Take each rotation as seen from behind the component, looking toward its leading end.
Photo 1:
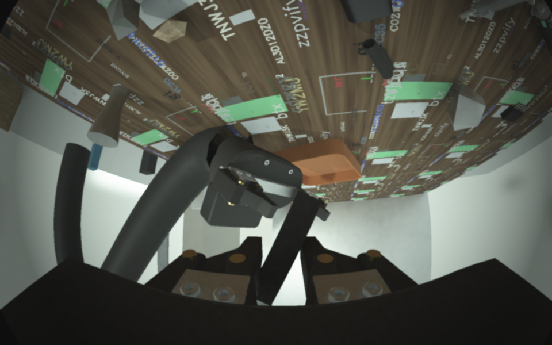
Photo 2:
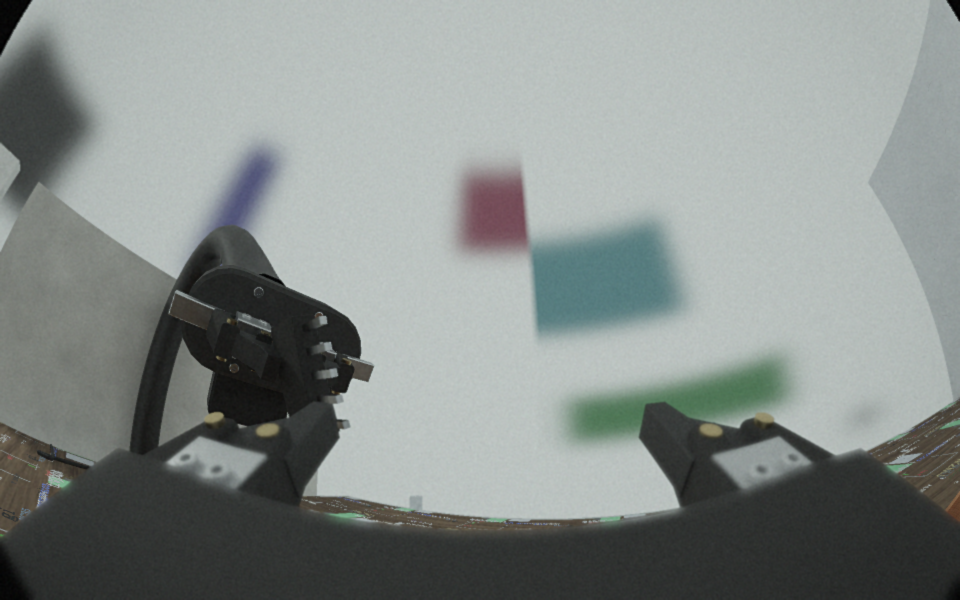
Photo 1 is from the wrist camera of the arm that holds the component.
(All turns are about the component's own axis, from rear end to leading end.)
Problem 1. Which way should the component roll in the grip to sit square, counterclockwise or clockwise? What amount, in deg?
Counterclockwise, 25.1 degrees
